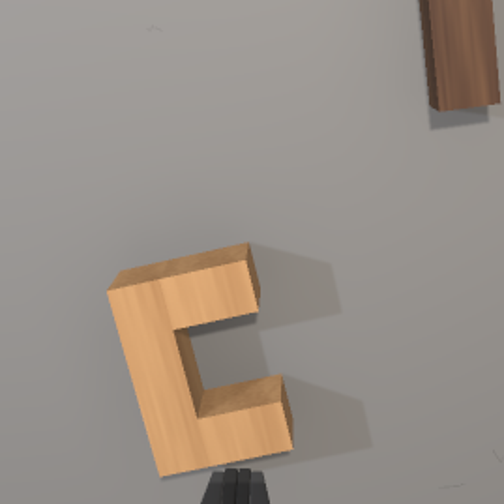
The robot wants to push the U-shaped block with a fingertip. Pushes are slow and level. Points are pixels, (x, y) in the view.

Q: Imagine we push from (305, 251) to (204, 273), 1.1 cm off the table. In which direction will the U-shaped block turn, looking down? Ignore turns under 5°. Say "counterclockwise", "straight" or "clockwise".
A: counterclockwise
